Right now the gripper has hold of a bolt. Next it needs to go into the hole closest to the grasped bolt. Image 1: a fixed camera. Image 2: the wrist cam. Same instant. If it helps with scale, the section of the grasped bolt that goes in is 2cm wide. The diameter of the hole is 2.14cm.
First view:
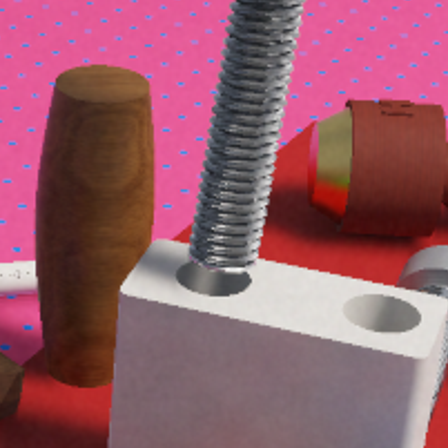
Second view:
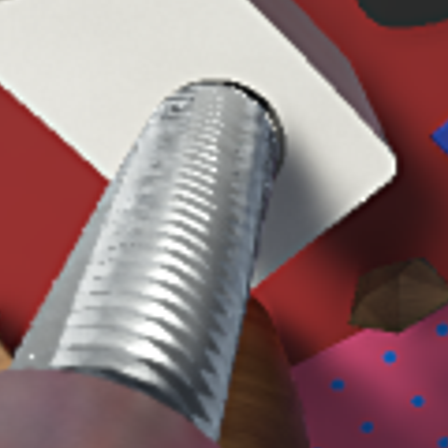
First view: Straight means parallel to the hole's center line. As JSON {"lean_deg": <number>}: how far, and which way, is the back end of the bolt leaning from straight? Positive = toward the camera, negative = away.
{"lean_deg": -5}
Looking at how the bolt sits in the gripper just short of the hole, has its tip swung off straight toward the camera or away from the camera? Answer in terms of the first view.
Its tip has swung 5° toward the camera.
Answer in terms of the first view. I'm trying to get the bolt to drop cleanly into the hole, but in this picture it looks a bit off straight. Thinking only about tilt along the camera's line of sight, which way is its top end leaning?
Away from the camera
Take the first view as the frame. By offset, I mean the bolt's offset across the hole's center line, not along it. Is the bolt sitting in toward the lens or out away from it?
in
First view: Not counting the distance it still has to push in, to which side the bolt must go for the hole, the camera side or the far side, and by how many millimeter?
To the far side, 1.7 mm.
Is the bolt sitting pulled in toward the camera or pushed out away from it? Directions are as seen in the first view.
Pulled in toward the camera, 1.7 mm.
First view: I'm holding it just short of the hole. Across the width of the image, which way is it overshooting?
To the right.
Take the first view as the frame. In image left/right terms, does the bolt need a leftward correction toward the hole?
Yes
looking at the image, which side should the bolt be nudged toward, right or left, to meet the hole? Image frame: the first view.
left
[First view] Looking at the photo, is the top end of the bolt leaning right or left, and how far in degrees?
Right, 4°
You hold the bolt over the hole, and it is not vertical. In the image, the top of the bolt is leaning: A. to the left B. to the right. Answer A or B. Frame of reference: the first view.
B
